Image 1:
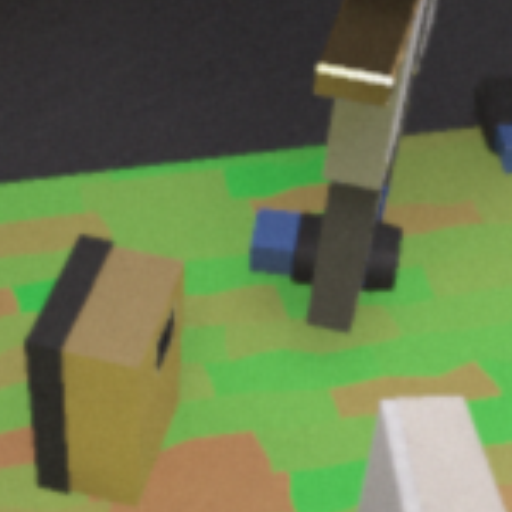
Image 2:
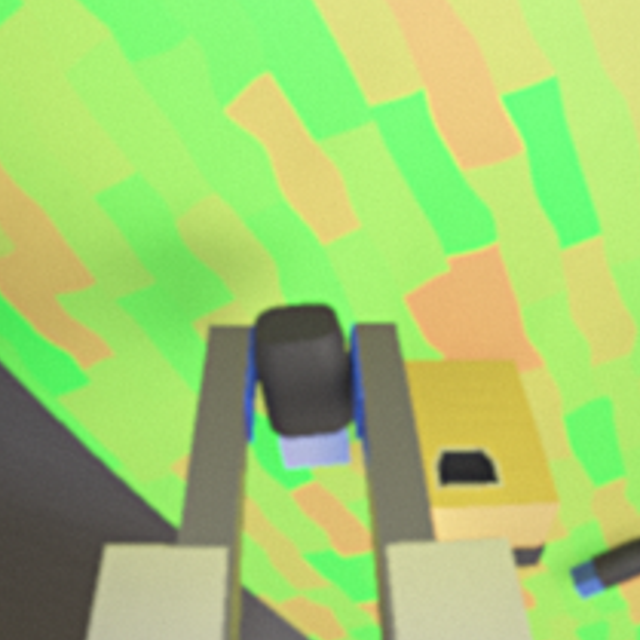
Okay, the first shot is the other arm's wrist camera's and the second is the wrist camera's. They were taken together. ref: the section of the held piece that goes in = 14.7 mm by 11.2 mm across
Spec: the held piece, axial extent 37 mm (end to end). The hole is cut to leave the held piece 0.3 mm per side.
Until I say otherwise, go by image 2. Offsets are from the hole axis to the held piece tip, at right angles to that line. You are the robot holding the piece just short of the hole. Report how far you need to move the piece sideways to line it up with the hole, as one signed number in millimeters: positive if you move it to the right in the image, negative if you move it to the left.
+36 mm
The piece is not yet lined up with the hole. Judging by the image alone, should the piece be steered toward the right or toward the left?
Toward the right
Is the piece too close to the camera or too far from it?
Too close
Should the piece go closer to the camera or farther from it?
Farther
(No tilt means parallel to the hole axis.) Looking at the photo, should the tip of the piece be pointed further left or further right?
It should be pointed further left.
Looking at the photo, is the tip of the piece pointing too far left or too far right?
It's pointing too far right.
